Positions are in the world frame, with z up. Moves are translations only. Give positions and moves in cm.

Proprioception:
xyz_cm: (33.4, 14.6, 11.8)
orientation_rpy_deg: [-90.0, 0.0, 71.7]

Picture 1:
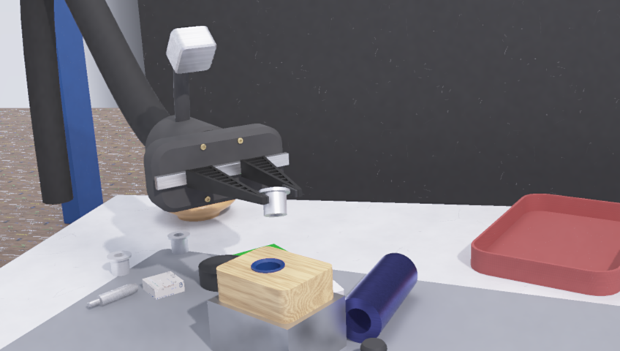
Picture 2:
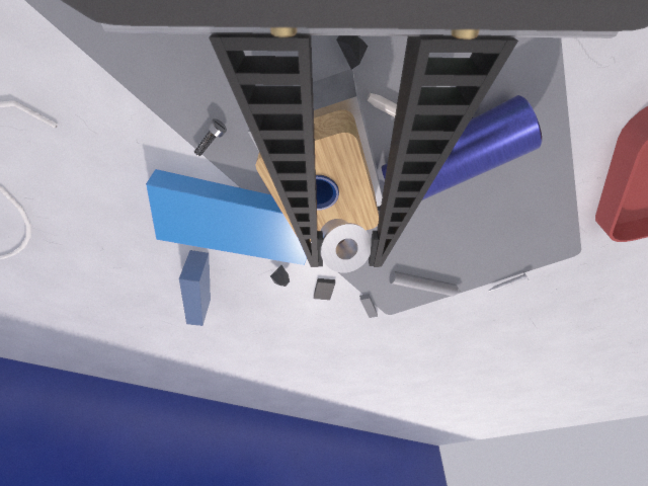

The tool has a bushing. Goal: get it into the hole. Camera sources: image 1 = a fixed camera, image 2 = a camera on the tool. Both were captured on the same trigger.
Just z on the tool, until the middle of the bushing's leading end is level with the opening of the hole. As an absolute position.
(33.4, 14.6, 8.3)
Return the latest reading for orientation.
[-90.0, 0.0, 71.7]
